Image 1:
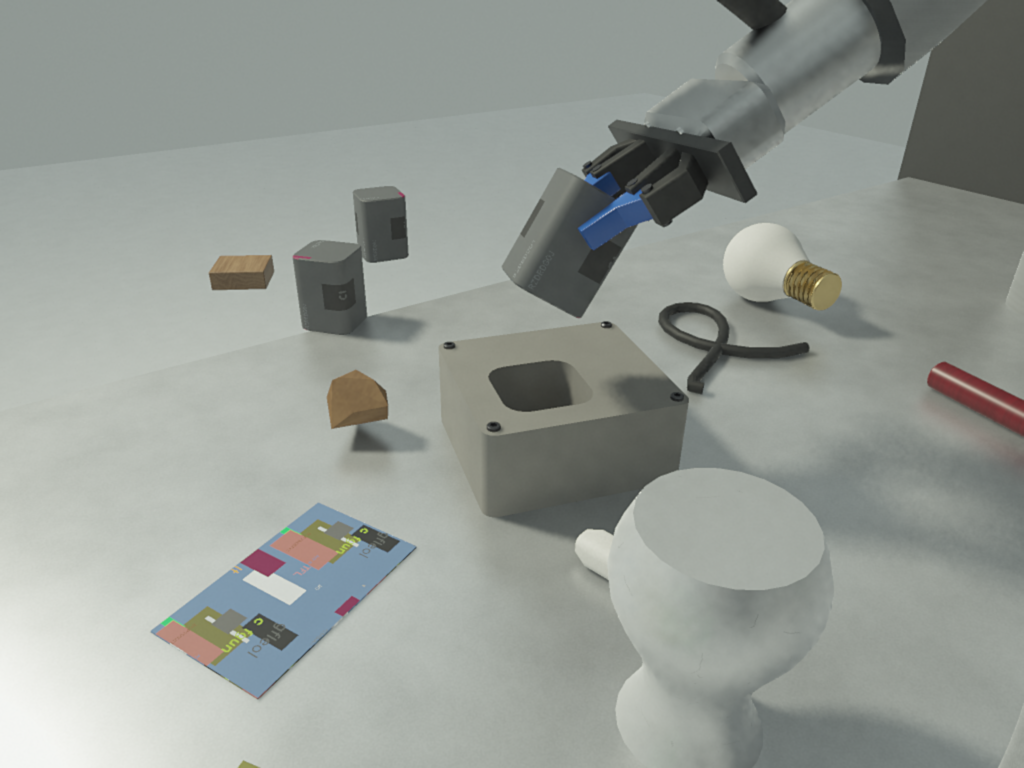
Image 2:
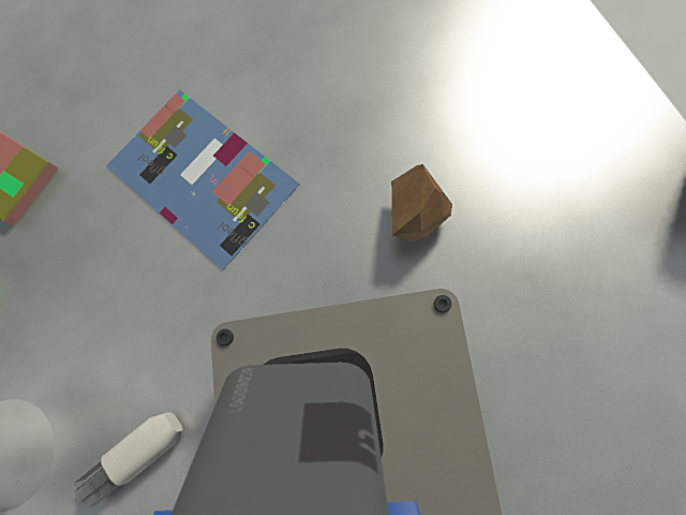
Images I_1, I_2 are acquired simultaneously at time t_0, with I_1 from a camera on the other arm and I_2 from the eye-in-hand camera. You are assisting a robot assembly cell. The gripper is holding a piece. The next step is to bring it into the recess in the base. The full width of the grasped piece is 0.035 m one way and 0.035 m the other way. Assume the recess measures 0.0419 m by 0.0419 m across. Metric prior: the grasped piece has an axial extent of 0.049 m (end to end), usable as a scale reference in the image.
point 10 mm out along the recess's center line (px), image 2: [309, 418]
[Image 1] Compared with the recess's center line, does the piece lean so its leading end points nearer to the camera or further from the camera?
nearer
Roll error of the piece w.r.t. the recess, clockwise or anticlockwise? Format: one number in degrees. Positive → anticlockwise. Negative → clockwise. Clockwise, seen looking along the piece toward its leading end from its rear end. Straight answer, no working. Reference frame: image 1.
-8.0
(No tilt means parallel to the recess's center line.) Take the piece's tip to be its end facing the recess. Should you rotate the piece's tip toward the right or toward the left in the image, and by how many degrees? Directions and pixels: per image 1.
Toward the right, 28.5°
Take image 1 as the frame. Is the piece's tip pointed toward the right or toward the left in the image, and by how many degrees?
Toward the left, 28.5°
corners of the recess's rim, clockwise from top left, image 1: [482, 369], [566, 357], [601, 400], [509, 415]
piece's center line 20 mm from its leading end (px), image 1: [564, 252]
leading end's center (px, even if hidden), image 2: [299, 426]
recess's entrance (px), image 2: [315, 416]
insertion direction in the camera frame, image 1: [-0.01, 0.87, 0.50]
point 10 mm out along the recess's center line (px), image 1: [540, 365]
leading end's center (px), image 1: [540, 293]
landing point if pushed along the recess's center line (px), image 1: [537, 380]
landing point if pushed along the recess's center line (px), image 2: [326, 415]
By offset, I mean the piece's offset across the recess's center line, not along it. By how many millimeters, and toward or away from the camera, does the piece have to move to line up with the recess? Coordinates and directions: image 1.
3.7 mm toward the camera.
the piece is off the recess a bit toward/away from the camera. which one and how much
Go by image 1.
away, 3.7 mm
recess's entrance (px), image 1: [539, 384]
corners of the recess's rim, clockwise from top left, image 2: [249, 361], [368, 343], [388, 476], [259, 492]
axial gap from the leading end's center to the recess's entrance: 43.2 mm
